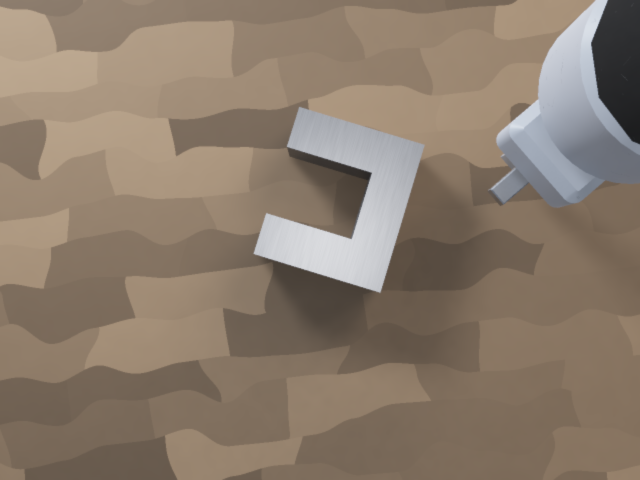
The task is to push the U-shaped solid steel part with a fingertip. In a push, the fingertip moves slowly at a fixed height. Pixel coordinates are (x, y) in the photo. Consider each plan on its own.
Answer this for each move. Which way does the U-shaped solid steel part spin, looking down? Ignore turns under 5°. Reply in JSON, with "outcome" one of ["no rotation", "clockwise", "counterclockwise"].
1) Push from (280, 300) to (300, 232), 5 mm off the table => {"outcome": "clockwise"}
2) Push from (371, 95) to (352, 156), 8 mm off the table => {"outcome": "no rotation"}
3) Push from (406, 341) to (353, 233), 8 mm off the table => {"outcome": "clockwise"}
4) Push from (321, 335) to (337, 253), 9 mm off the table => {"outcome": "no rotation"}
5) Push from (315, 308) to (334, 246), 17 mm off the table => {"outcome": "no rotation"}
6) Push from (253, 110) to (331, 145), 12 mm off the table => {"outcome": "clockwise"}
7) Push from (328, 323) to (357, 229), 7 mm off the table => {"outcome": "counterclockwise"}
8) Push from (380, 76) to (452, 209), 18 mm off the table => {"outcome": "clockwise"}
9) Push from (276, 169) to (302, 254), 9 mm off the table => {"outcome": "counterclockwise"}
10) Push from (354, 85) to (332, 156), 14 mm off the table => {"outcome": "counterclockwise"}
